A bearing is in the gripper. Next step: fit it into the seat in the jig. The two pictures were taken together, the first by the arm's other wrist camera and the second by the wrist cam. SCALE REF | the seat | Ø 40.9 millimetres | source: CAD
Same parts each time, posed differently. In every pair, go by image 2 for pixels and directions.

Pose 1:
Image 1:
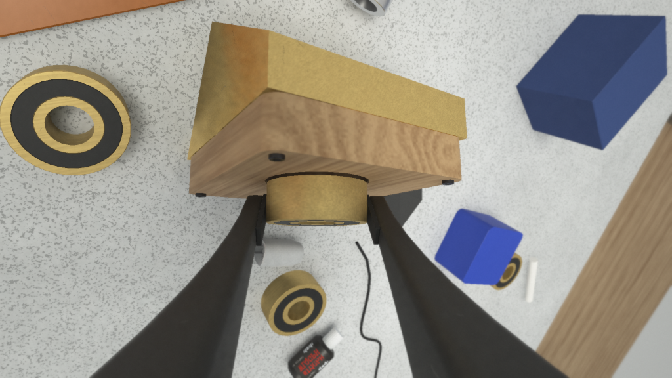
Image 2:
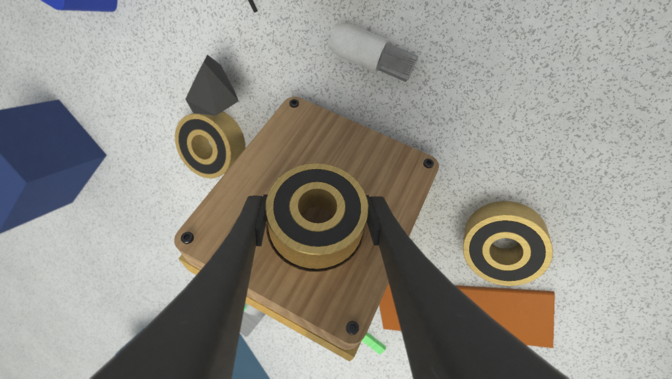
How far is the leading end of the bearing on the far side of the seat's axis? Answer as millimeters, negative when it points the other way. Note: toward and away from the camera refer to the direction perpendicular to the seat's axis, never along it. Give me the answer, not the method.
0

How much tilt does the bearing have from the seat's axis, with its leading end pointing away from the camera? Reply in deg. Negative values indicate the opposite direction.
0

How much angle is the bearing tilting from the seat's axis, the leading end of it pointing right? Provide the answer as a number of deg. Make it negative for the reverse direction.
0

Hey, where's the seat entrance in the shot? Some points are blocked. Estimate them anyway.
(316, 223)

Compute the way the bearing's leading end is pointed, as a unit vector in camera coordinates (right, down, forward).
[-0.09, 0.51, 0.86]

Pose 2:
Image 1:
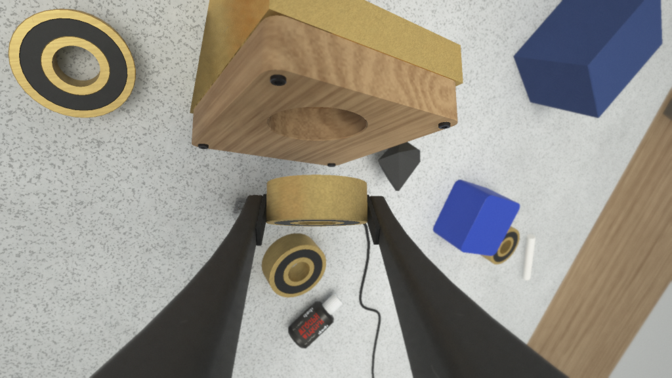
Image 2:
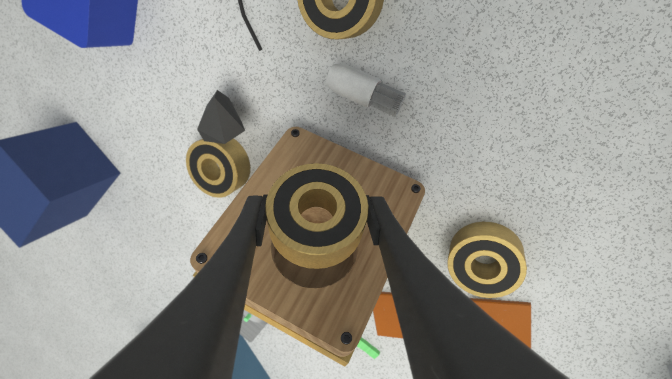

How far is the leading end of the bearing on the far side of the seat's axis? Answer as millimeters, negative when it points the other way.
0

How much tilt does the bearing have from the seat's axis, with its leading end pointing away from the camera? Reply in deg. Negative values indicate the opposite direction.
0

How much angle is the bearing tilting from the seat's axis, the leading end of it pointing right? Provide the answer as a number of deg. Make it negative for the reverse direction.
0

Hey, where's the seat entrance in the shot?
(314, 244)

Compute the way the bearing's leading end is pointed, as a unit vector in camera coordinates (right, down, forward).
[-0.08, 0.51, 0.86]

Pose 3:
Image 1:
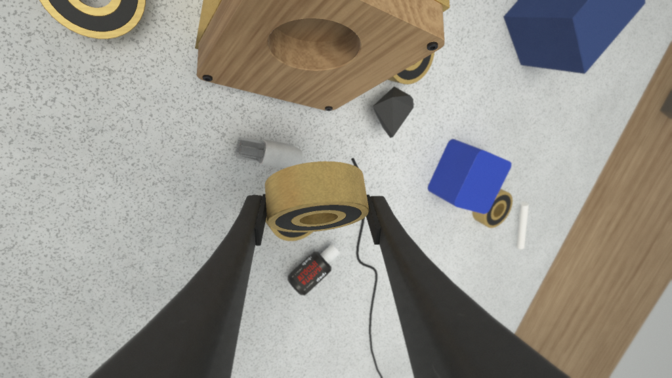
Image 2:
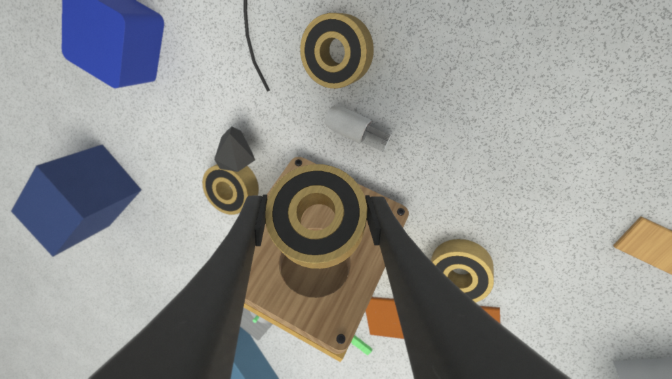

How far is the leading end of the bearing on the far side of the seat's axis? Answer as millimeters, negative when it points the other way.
-3

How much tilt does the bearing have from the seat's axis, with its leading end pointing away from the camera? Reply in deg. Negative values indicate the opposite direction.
+11

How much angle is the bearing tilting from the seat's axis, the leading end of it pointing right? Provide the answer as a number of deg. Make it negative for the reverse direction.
+5

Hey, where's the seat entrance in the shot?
(315, 261)

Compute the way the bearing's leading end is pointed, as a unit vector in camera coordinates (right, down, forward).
[0.02, 0.33, 0.95]

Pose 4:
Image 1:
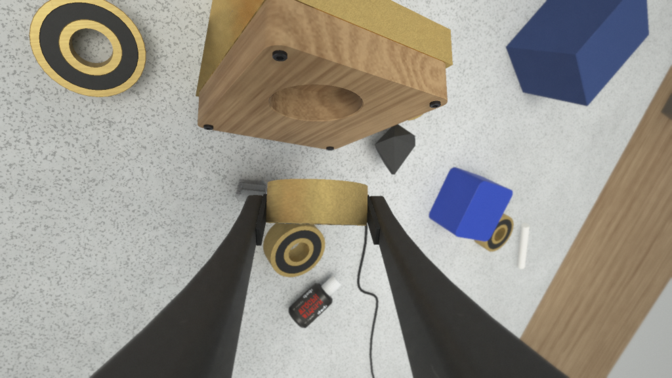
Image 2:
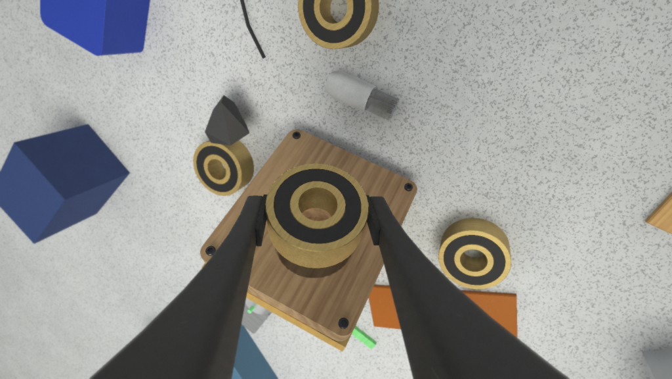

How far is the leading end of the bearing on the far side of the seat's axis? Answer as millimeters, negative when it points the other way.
-9

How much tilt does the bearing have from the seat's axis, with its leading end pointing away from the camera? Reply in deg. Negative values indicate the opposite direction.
-4

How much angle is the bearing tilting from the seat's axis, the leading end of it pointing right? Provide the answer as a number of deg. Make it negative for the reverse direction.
-1

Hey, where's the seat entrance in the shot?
(314, 238)

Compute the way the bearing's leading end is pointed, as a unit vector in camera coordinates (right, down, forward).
[-0.11, 0.56, 0.82]
